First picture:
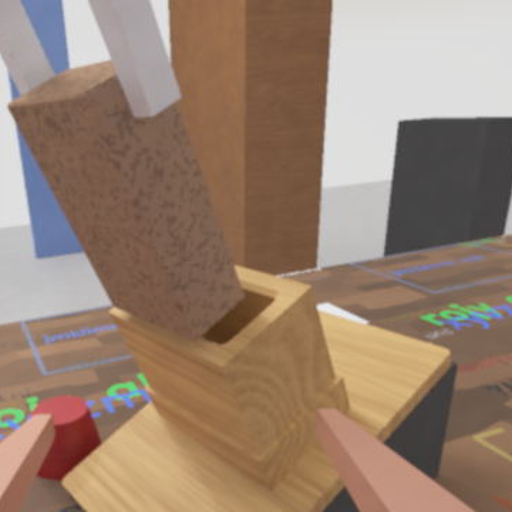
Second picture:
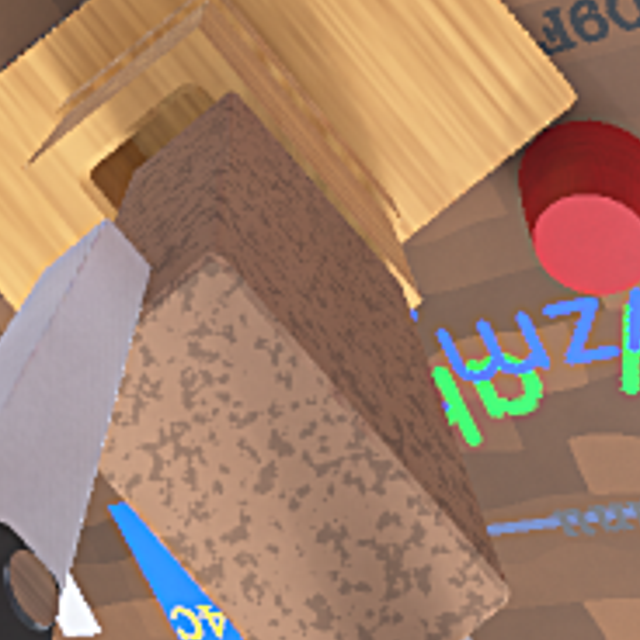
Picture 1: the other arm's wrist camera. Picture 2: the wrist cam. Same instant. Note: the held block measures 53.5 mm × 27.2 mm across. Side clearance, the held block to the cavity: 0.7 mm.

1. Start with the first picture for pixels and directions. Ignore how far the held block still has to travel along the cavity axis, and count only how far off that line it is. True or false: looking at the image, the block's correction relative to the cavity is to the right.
True
